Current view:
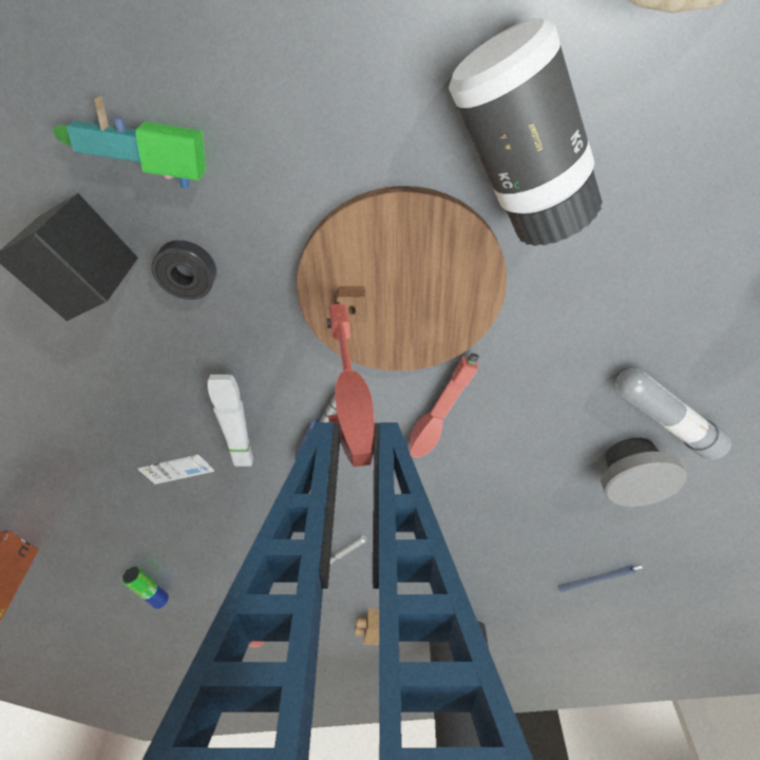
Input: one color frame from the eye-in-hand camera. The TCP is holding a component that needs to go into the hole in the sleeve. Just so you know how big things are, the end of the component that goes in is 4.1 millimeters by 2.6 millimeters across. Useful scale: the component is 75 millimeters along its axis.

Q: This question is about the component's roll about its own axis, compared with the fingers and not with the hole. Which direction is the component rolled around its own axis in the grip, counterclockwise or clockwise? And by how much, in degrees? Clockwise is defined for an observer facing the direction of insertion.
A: Can't tell exactly from this view: somewhere between 4.0 deg clockwise and 25.0 deg counterclockwise. I'd look again from closer, or from another side.

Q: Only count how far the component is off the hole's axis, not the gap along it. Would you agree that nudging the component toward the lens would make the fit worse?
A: Yes

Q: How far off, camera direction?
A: 6 mm too close to the camera.

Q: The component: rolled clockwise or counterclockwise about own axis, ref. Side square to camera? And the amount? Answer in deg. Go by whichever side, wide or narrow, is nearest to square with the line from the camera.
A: Hard to tell from this view: somewhere between 27.0 deg clockwise and 2.0 deg counterclockwise. A closer look or another angle would help.

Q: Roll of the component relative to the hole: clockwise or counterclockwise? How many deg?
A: Can't tell exactly from this view: somewhere between 21.0 deg clockwise and 9.0 deg counterclockwise. A closer look or another angle would help.

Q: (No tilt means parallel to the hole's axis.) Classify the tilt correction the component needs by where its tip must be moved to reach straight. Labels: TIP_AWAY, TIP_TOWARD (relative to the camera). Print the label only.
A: TIP_TOWARD

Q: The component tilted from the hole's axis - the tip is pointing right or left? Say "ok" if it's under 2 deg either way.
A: left
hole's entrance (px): (351, 310)
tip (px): (337, 306)
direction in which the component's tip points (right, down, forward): [-0.15, -0.64, 0.75]
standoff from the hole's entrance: 6 mm
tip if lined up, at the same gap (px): (351, 320)
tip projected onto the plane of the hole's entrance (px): (338, 296)
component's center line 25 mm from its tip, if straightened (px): (332, 350)
